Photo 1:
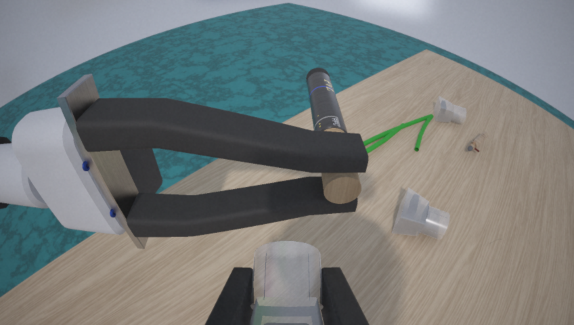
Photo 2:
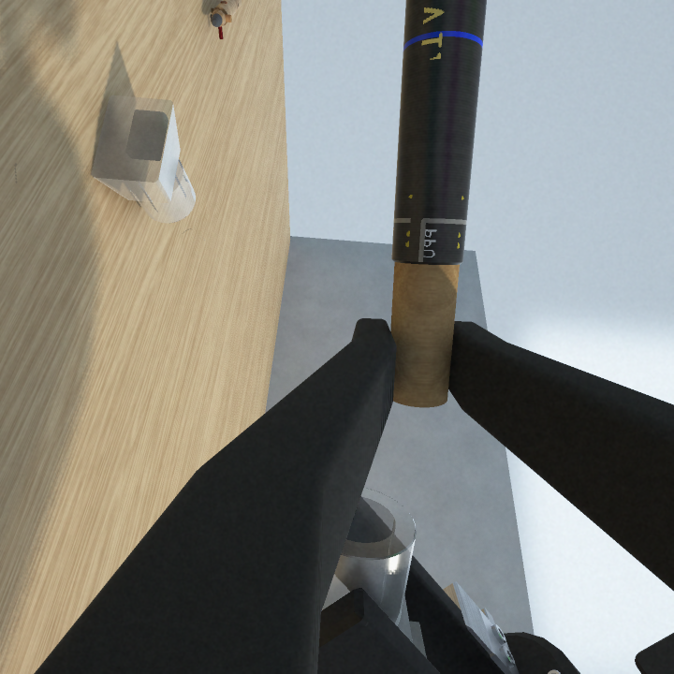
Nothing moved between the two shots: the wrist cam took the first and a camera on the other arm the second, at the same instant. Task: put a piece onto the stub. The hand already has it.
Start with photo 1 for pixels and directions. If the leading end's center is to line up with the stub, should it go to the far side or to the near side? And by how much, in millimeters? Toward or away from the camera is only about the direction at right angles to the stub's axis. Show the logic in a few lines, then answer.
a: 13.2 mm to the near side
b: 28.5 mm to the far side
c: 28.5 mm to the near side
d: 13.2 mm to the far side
Photo 1: leading end at (287, 255), stub at (342, 191)
Photo 2: leading end at (358, 517), stub at (416, 396)
Let g be the gap along the axis, d the offset away from photo 1's camera, and s the offset to the right in photo 1
s ≈ -26.6 mm
In photo 1 it looks 22.9 mm out along the axis: 0.74 g + 0.67 d + 0.1 s = 22.9
In photo 2 it looks -11.9 mm across the axis (right is positive): -1.0 d - 0.05 s = -11.9
Solving: g = 22.6 mm, d = 13.2 mm
Answer: a
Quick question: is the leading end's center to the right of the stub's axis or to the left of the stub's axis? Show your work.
Leading end at (287, 255), stub at (342, 191)
Gap along the axis ≈ 22.5 mm
Pushed straight on, it lands at (287, 215)
Its miss has a component of 57.8 px left
Scale that way ≈ 2.17 px/mm
Offset = 57.8 / 2.17 = 26.6 mm
Answer: Left
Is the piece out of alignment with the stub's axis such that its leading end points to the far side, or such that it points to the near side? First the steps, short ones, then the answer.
If it were straight, the piece would be seen about 59° from end-on
It's seen about 65° from end-on
Its tail end leans 65 - 59 = 6° to the far side, so its leading end points to the near side
Answer: Near side
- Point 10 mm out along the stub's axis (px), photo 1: (346, 208)
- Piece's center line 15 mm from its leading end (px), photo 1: (286, 288)
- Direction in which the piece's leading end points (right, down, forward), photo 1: [0.01, -0.72, 0.70]
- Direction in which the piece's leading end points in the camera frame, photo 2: [0.13, -0.97, -0.22]
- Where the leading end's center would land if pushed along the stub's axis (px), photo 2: (361, 431)
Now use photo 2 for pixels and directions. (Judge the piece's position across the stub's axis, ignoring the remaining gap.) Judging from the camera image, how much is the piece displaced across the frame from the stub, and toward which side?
13.4 mm toward the left
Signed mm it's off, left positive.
13.4 mm
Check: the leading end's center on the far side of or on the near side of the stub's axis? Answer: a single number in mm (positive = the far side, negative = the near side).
-26.6
